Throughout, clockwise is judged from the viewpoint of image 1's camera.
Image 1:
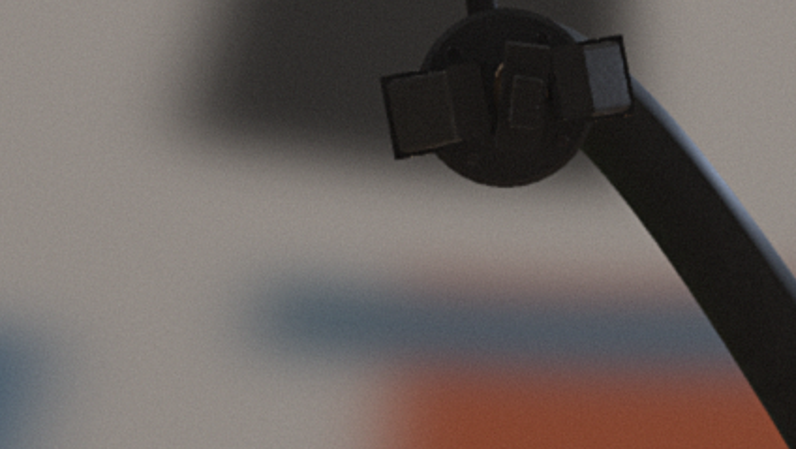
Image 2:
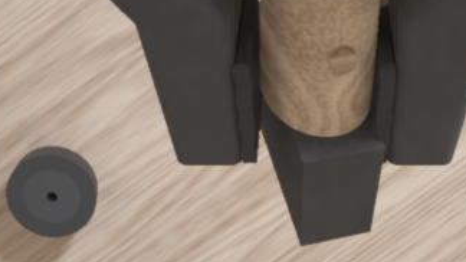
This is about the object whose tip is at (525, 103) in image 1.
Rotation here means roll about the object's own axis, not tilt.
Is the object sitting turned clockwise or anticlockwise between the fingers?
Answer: Clockwise
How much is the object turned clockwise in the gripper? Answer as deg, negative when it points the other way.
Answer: 16
